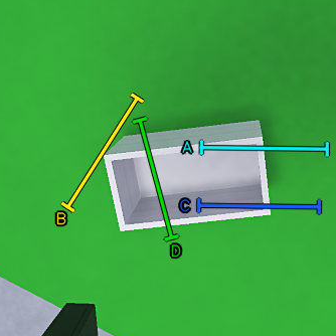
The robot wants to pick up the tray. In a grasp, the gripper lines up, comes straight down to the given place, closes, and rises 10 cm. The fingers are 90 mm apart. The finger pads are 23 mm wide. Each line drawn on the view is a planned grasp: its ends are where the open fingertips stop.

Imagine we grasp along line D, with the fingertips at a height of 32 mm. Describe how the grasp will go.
It's held firmly, and lifts cleanly.
